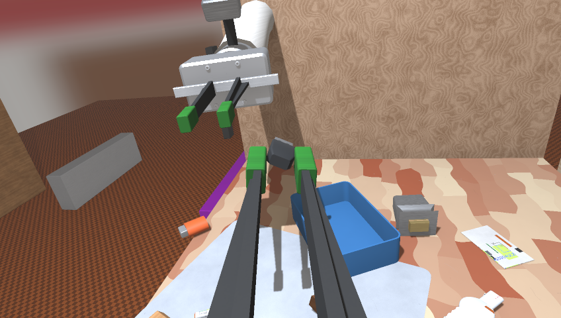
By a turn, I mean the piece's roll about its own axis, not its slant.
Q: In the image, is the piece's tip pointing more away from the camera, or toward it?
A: away
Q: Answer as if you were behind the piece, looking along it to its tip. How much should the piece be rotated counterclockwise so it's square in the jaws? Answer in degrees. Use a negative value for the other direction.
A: +21
